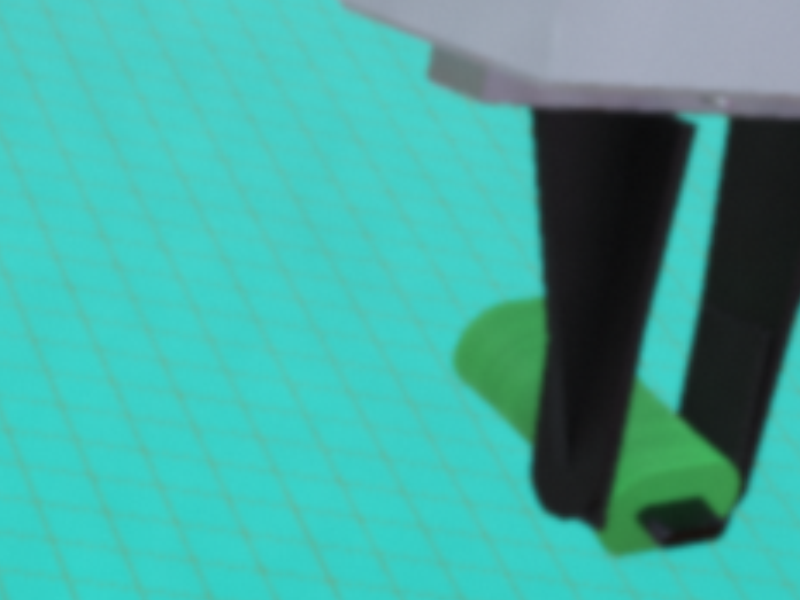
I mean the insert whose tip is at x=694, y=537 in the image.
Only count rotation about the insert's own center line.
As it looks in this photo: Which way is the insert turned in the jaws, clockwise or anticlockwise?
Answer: anticlockwise
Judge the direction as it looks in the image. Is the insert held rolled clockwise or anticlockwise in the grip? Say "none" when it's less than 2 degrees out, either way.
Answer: anticlockwise
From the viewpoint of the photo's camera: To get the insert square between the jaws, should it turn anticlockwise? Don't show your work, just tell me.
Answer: no
